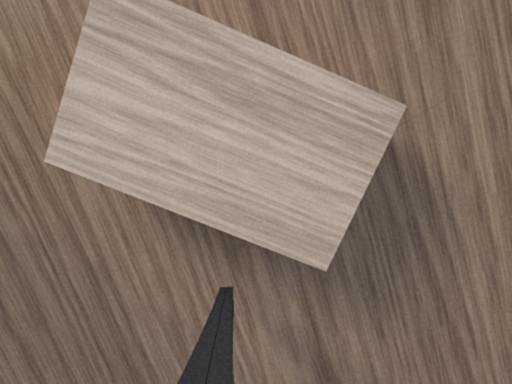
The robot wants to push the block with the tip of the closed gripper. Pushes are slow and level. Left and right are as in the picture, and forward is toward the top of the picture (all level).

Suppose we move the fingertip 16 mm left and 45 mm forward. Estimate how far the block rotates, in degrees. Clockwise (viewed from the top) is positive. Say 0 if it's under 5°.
19

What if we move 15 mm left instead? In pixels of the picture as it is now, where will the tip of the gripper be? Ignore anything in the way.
(184, 296)
